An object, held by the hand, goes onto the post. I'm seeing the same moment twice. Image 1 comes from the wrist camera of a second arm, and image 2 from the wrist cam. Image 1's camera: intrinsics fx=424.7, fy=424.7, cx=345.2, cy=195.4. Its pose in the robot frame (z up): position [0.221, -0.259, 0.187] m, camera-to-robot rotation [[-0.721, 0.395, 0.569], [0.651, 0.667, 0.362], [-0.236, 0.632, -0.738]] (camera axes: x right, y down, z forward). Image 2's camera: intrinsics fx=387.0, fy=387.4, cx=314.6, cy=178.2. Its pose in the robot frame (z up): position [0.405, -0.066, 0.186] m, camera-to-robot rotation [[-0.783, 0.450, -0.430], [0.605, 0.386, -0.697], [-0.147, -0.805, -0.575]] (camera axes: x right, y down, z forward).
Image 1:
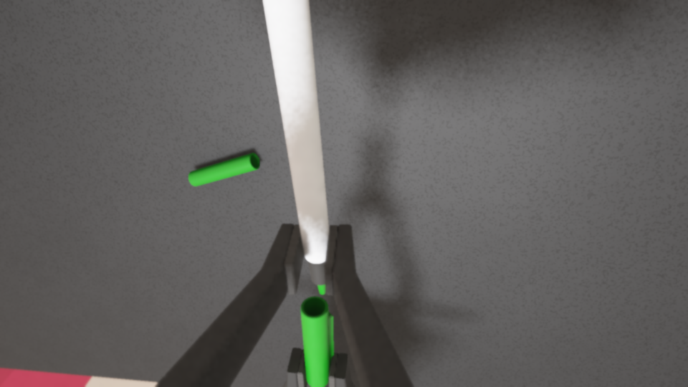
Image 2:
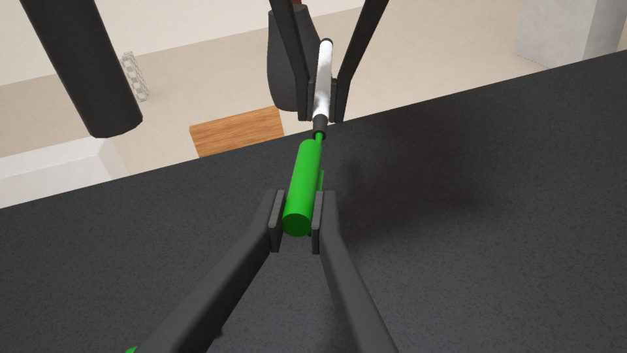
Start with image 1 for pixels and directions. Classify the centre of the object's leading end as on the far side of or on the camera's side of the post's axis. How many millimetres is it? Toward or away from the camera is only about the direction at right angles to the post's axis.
2.1 mm to the camera's side
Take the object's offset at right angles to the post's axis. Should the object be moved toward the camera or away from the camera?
away from the camera
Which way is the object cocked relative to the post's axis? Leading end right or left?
Right
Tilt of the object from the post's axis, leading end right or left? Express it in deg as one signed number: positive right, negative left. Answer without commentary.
3
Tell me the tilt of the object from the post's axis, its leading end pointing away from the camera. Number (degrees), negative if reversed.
6
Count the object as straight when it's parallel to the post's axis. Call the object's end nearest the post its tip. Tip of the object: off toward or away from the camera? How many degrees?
Away, 6°
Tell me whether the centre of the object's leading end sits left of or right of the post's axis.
Left
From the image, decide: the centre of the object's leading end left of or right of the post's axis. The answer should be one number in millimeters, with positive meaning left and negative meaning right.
3.5
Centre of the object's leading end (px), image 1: (314, 306)
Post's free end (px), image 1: (322, 291)
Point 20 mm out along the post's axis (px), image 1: (326, 320)
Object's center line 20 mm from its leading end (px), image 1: (316, 338)
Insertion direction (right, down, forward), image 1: [-0.03, -0.71, -0.71]
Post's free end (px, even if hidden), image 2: (318, 147)
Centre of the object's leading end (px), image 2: (310, 149)
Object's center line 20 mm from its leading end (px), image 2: (305, 175)
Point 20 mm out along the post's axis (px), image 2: (315, 177)
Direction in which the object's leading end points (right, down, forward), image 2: [0.09, -0.56, 0.82]
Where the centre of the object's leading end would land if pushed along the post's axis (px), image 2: (311, 141)
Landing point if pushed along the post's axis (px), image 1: (313, 298)
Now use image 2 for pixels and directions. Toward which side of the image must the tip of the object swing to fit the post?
Left
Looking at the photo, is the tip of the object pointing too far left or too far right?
It's pointing too far right.
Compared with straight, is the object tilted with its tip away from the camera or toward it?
It's tilted with its tip away from the camera.
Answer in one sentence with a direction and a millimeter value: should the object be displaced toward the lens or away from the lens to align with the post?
It should be displaced 2.7 mm away from the lens.
